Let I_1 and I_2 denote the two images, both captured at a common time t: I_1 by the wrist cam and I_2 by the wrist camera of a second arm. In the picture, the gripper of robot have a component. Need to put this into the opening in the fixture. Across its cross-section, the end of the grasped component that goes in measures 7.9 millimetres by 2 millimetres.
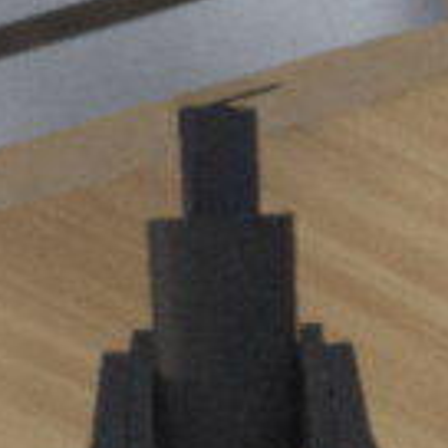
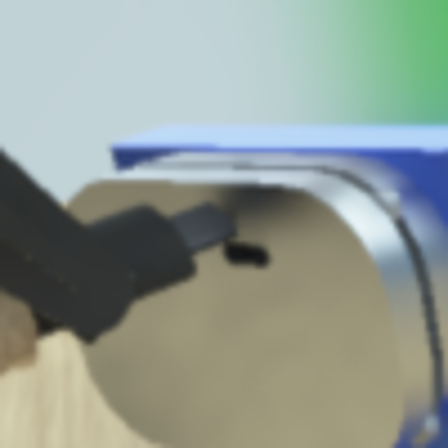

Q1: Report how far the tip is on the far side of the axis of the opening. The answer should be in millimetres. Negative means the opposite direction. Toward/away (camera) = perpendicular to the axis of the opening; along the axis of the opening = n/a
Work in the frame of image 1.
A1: -6

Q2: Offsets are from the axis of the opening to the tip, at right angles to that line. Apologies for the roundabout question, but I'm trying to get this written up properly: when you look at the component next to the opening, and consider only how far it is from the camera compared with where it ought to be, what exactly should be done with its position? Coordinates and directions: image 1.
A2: Move it farther from the camera

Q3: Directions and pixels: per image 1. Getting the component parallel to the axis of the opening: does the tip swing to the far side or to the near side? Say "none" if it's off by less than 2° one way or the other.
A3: Far side

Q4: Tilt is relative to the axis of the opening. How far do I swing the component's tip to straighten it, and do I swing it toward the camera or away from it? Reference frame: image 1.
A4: 3°, away from the camera

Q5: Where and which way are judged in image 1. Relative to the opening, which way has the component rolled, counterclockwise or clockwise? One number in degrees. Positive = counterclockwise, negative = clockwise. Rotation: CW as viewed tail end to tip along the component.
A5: -31

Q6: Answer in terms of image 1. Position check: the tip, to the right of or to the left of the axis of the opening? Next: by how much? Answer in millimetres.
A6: 2 mm left

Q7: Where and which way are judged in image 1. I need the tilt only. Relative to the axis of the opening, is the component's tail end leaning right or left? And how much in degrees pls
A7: 14° left

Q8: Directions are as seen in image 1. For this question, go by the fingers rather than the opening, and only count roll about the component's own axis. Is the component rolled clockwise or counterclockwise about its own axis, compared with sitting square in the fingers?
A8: Clockwise
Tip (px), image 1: (217, 107)
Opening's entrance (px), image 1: (234, 98)
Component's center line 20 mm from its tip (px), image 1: (227, 330)
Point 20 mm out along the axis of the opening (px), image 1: (293, 304)
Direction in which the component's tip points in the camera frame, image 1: [-0.04, -0.99, -0.17]
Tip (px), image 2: (223, 219)
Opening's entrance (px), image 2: (245, 255)
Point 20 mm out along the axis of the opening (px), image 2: (144, 297)
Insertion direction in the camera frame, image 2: [0.54, -0.39, 0.75]
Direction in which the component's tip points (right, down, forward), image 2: [0.72, -0.40, 0.57]
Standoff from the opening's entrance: 1 mm
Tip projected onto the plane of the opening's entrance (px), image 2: (228, 217)
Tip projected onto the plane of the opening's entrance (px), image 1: (214, 94)

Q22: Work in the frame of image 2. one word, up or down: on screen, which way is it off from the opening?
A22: up

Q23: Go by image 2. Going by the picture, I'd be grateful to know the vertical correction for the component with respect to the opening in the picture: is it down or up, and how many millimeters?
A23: Down, 6 mm
